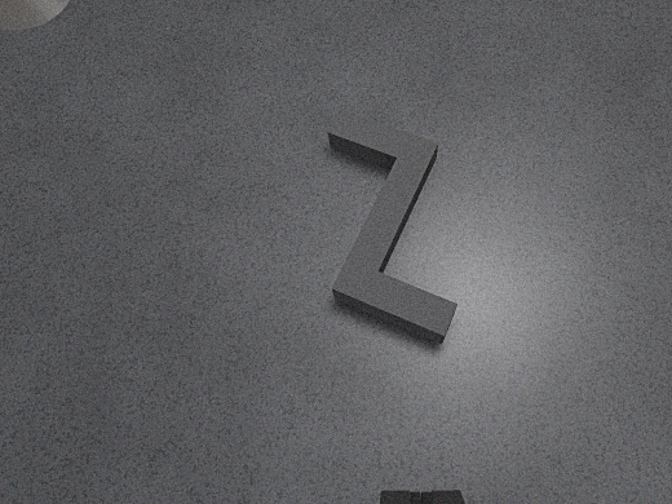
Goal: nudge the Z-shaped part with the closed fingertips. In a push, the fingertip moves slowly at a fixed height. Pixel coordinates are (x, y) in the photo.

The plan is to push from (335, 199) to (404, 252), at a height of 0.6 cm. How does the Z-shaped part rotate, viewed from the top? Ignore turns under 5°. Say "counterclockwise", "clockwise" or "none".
counterclockwise
